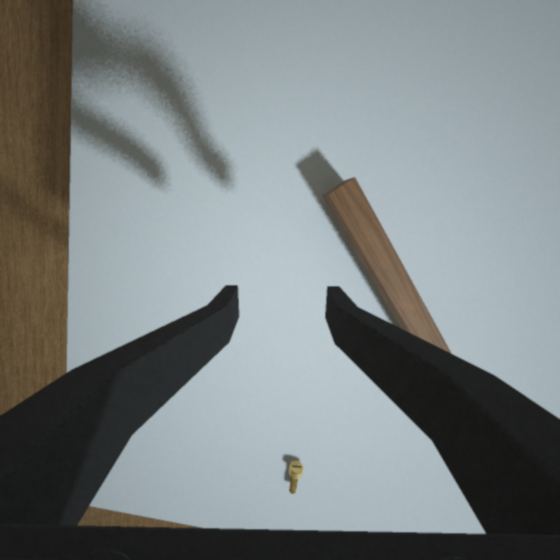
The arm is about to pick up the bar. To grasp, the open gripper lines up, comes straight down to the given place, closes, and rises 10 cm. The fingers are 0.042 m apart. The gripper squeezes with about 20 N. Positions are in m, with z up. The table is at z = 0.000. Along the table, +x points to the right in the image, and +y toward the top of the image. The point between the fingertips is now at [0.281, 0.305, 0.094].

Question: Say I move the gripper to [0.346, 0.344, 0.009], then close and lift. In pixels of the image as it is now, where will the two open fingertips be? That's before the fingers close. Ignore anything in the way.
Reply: [341, 211] and [397, 211]

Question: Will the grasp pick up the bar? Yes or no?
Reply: No

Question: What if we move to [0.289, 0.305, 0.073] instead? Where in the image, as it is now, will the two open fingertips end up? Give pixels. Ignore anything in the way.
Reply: [259, 287] and [334, 288]

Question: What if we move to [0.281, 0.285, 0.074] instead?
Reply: [246, 320] and [318, 321]
